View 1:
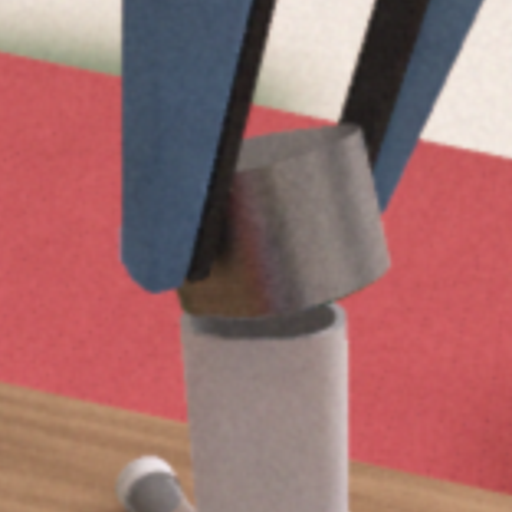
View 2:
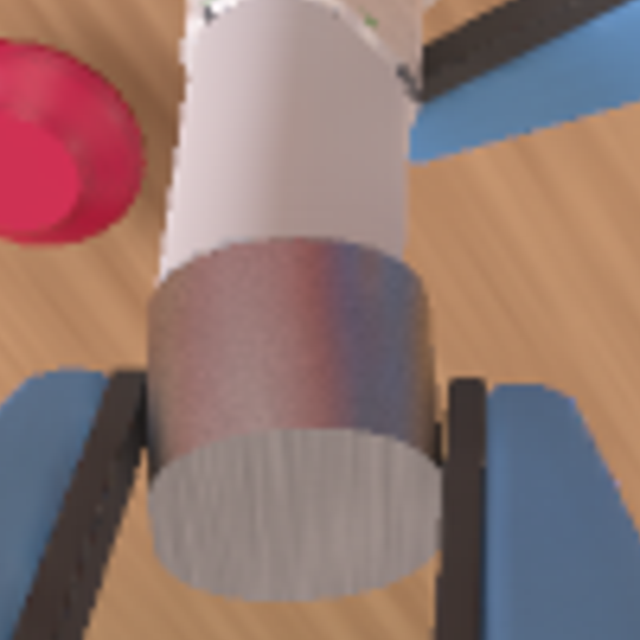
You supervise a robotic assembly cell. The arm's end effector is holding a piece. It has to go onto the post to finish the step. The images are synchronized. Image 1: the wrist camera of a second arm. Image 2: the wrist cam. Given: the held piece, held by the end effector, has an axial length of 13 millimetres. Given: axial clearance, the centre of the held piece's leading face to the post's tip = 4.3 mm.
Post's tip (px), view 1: (263,317)
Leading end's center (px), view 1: (284,287)
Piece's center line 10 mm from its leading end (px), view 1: (257,183)
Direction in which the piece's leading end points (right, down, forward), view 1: [0.22, 0.87, 0.43]
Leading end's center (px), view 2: (290,334)
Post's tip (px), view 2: (279,330)
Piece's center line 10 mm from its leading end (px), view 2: (296,477)
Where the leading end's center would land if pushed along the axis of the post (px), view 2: (294,284)
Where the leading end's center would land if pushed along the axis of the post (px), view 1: (286,329)

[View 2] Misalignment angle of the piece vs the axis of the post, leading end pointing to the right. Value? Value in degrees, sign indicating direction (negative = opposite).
-6

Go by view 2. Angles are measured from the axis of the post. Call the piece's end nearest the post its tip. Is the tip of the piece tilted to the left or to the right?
The tip is tilted to the left.

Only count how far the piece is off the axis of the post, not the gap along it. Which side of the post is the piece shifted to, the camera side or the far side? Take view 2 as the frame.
The camera side, 4.2 mm.

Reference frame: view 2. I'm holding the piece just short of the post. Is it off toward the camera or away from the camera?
It's off toward the camera.

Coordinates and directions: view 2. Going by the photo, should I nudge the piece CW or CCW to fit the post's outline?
Nudge it 39° CCW.

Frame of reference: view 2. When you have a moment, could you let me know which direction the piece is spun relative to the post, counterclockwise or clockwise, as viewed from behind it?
Clockwise

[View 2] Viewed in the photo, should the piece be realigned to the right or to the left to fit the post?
Left

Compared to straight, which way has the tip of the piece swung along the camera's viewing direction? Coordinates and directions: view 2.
Toward the camera

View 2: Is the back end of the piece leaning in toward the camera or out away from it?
away
